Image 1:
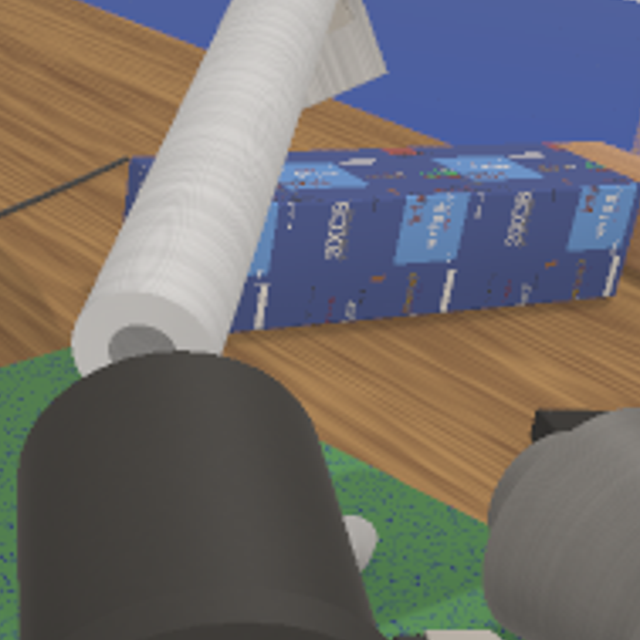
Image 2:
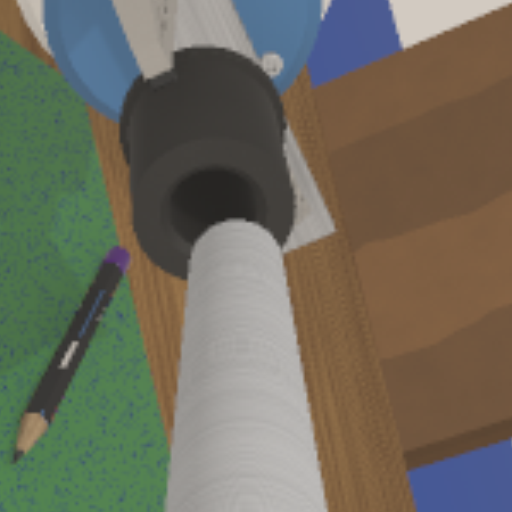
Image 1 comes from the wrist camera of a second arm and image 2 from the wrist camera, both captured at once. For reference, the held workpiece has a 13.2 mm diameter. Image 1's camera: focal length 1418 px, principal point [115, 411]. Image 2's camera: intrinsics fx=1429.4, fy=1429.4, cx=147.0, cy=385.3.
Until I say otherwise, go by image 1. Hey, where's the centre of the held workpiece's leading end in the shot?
[143, 354]
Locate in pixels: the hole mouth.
[169, 478]
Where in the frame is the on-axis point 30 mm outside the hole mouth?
[140, 292]
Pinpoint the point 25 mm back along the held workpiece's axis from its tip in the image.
[198, 218]
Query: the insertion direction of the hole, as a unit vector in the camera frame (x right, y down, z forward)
[0.06, 0.57, -0.82]
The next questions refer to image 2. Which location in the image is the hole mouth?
[213, 213]
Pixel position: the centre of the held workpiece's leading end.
[236, 266]
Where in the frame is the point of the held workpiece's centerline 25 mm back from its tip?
[238, 311]
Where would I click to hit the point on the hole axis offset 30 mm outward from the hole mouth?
[227, 320]
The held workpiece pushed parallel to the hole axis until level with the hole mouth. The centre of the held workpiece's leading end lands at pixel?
[228, 213]
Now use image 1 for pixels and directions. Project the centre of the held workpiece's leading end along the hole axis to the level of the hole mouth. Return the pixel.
[158, 459]
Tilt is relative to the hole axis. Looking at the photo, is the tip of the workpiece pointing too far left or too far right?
It's pointing too far left.
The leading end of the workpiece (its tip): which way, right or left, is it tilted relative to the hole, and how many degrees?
Left, 18°
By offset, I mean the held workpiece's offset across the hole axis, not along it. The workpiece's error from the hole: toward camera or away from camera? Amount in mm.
Toward camera, 2.2 mm.
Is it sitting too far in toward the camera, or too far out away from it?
Too far in toward the camera
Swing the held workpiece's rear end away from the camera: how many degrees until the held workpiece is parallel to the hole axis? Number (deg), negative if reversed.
0
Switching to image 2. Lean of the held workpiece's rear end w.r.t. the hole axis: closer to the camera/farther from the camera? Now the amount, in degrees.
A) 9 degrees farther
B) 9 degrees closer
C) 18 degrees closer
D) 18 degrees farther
C
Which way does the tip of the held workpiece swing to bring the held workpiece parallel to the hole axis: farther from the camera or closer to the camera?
closer
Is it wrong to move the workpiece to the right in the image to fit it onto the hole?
Yes
